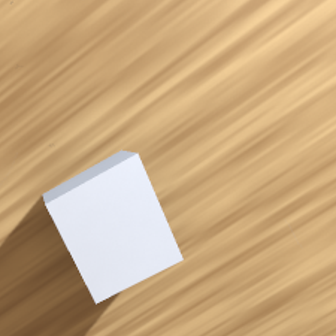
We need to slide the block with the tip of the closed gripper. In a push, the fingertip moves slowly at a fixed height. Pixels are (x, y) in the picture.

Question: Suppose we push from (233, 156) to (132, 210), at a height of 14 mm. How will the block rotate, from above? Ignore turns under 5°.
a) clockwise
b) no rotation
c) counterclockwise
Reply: b
